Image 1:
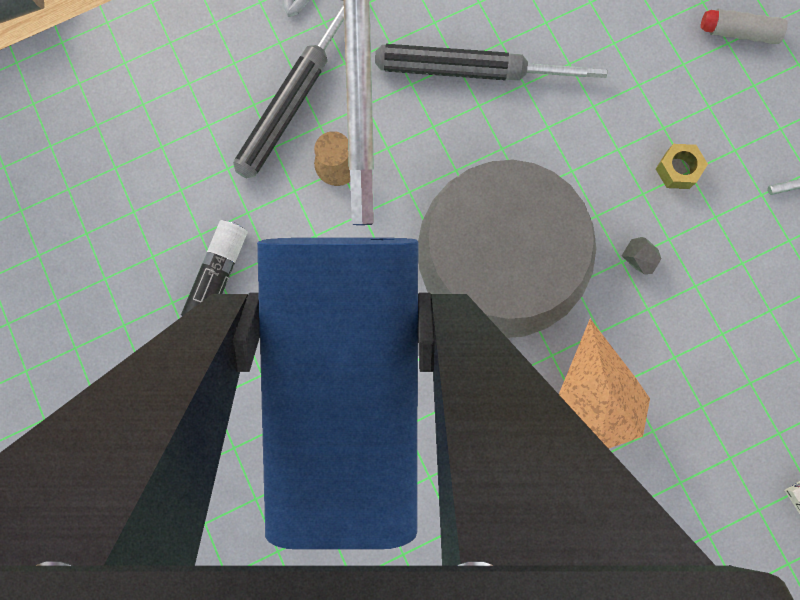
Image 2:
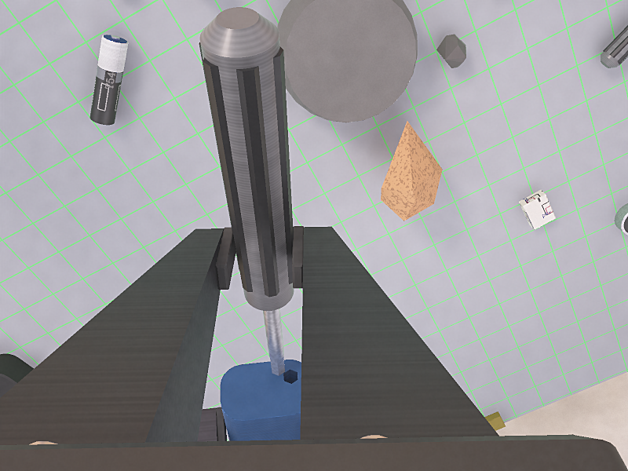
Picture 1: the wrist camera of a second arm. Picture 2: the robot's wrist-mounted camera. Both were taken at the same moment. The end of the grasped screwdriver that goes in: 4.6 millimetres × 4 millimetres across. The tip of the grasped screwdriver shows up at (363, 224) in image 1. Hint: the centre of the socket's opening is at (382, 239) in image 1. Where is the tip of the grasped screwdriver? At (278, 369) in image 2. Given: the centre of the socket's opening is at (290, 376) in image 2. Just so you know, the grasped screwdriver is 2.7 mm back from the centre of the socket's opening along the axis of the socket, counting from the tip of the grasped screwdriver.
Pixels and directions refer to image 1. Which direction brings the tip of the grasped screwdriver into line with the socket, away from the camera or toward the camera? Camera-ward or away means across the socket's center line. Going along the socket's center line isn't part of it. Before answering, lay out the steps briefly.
Image 1: tip at (363, 224), socket at (382, 239)
Image 2: tip at (278, 369), socket at (290, 376)
Let g be the gap along the axis, d the offset away from image 1's camera, and s the offset to the right in image 1
s ≈ -3.6 mm
In image 1 it looks 2.7 mm out along the axis: 1.0 g + 0.06 d = 2.7
In image 2 it looks 2.3 mm out along the axis: 0.48 g + 0.87 d + 0.09 s = 2.3
Solving: g = 2.6 mm, d = 1.6 mm
Answer: toward
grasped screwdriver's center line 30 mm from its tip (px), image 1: (358, 55)
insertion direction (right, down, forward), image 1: [0.00, 0.99, 0.14]
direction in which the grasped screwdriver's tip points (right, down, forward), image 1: [0.02, 0.99, 0.17]
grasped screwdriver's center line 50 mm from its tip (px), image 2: (267, 272)
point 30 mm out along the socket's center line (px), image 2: (288, 322)
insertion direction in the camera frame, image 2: [-0.01, 0.67, 0.74]
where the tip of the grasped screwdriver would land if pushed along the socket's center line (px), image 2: (278, 373)
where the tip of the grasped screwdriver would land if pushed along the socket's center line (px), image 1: (363, 238)
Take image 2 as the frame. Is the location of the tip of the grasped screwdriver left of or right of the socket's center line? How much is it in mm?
left, 3.7 mm
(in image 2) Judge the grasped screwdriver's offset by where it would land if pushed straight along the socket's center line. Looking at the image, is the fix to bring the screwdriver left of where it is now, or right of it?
The fix is to bring it right.
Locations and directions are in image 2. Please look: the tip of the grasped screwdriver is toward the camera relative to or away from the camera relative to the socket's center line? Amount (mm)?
away, 1.3 mm
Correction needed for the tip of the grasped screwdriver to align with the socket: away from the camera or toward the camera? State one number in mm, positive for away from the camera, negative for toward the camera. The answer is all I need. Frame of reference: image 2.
-1.3
